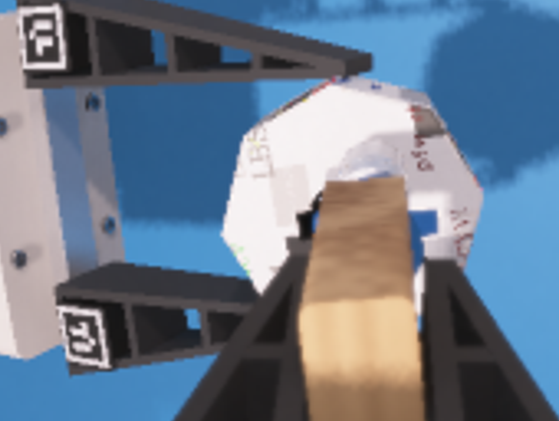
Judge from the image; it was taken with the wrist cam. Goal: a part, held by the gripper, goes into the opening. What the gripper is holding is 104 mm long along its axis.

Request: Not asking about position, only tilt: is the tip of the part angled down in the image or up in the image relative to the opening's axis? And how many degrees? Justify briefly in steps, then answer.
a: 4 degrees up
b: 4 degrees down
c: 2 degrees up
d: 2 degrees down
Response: Tip at (372,171)
50 mm back along its center line: (370,252)
If it were straight, that would be at (367,231)
The difference has a component of 21.3 px down in the image
At about 6.9 px/mm, that's 21.3 / 6.9 = 3.1 mm
Its back end leans asin(3.1 / 50) = 4° that way, so its tip points up in the image
=> a
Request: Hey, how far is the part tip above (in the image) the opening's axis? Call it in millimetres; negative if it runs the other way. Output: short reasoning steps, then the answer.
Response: Tip at (372,171), opening at (346,219)
Gap along the axis ≈ 5.9 mm
Pushed straight in, it lands at (372,166)
Its miss has a component of 53.1 px up in the image
Scale that way ≈ 5.13 px/mm
Offset = 53.1 / 5.13 = 10.4 mm
=> 10.4
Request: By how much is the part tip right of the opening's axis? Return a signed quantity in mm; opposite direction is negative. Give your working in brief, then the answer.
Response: Tip at (372,171), opening at (346,219)
Gap along the axis ≈ 5.9 mm
Pushed straight in, it lands at (372,166)
Its miss has a component of 27.3 px right
Scale that way ≈ 5.22 px/mm
Offset = 27.3 / 5.22 = 5.2 mm
=> 5.2
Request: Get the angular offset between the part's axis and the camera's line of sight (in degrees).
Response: 13 degrees
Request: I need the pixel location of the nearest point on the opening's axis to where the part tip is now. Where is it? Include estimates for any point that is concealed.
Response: (345,226)
